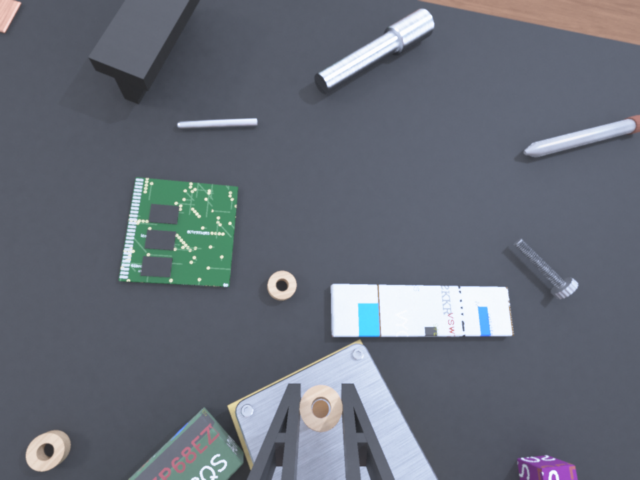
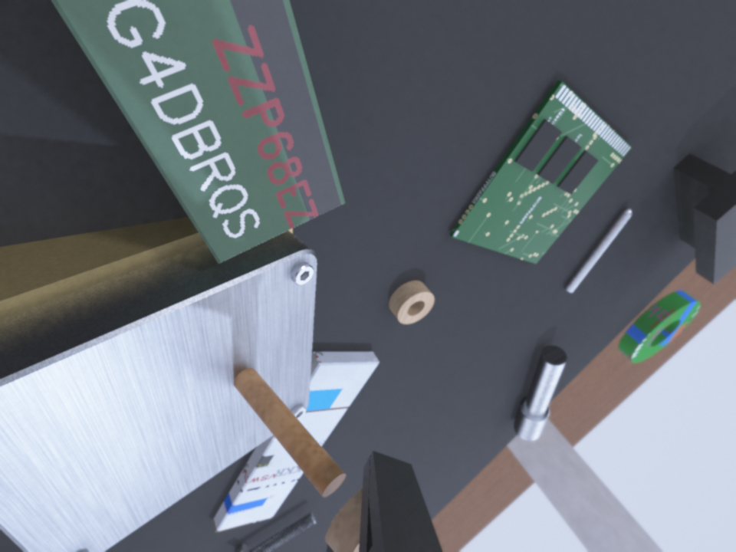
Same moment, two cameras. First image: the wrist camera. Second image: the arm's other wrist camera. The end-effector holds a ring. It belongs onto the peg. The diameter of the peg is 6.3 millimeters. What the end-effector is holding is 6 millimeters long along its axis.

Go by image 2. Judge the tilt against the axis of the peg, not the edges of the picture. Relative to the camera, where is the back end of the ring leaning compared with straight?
Toward the camera
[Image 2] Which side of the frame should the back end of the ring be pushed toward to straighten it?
Left
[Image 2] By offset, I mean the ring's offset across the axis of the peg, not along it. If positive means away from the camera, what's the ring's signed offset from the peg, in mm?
-0.8 mm
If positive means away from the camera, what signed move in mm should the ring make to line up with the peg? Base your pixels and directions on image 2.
+0.8 mm
